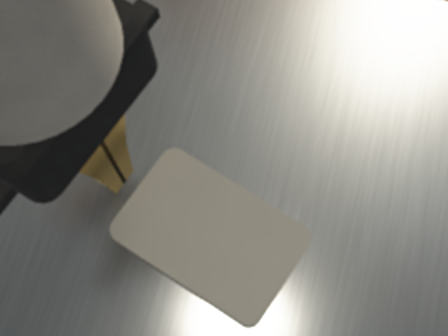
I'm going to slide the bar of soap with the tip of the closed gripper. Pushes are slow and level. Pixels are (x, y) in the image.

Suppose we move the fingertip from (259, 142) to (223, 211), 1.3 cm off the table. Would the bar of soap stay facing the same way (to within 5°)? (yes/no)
yes
